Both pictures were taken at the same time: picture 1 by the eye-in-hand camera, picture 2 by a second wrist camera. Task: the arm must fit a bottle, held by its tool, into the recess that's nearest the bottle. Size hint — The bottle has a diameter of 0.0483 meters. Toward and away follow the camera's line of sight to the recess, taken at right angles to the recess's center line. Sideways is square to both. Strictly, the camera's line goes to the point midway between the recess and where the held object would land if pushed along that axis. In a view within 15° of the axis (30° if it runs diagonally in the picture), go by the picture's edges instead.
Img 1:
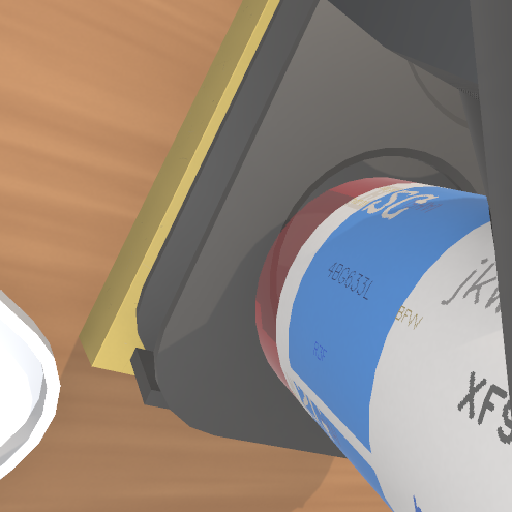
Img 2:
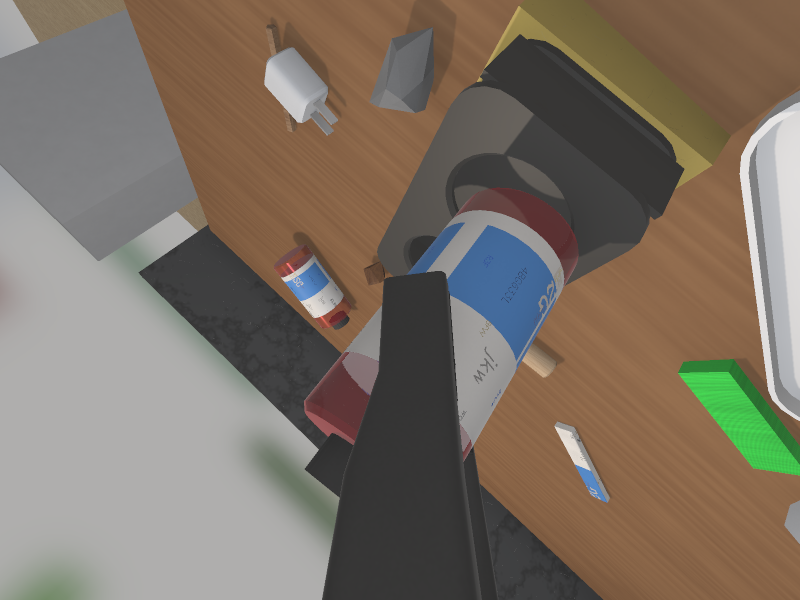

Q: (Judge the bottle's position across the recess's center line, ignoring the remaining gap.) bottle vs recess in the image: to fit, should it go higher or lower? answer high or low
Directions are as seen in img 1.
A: high

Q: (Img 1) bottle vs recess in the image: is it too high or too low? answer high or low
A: low

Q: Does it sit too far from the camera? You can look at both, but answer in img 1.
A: No.

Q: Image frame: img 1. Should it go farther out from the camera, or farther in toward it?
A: Farther out from the camera, 8.0 mm.
